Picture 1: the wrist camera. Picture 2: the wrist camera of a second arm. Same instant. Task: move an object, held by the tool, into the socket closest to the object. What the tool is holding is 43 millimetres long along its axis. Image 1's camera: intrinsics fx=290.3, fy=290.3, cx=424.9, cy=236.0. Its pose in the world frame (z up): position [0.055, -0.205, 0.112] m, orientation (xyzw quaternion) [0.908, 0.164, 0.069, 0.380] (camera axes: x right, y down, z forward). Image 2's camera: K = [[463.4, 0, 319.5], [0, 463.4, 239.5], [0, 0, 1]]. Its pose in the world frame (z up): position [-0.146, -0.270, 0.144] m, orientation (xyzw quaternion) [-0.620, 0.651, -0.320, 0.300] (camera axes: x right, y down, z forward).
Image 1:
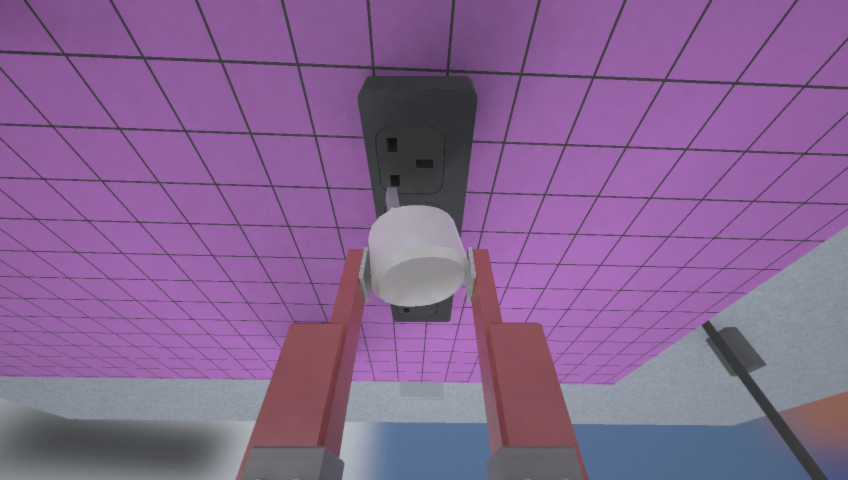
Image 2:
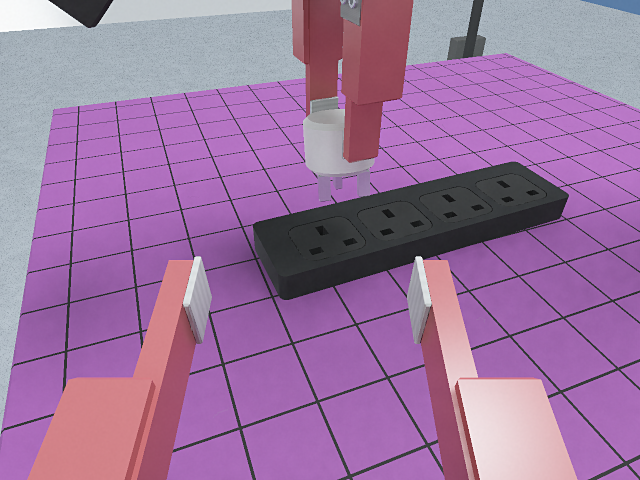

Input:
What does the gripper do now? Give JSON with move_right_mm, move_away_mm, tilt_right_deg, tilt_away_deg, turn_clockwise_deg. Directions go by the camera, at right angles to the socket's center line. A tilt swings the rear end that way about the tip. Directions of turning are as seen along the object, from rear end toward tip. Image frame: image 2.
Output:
{"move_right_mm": -7.2, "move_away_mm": -2.3, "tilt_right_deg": 4, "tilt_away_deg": -10, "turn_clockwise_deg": -13}
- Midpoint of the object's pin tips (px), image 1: (407, 211)
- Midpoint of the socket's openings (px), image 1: (411, 163)
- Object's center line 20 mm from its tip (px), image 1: (413, 241)
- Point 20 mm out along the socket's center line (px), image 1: (409, 185)
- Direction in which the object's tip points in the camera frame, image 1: [-0.18, -0.71, 0.68]
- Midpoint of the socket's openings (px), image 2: (326, 237)
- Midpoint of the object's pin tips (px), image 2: (340, 191)
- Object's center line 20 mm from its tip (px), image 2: (339, 157)
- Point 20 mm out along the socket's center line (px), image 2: (327, 210)
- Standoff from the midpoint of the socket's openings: 31.4 mm
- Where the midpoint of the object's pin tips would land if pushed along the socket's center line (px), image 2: (338, 235)
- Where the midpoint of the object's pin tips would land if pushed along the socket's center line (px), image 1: (409, 175)

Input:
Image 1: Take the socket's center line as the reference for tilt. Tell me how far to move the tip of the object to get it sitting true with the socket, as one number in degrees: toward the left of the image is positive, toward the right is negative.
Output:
-10°

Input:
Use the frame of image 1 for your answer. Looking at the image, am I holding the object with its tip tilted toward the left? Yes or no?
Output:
Yes
